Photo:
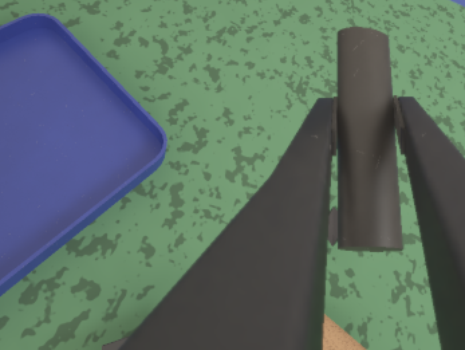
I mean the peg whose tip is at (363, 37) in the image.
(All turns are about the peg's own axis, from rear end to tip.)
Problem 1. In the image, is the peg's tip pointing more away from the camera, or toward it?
Away

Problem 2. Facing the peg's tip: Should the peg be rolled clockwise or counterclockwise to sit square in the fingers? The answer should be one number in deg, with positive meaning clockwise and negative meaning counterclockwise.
27
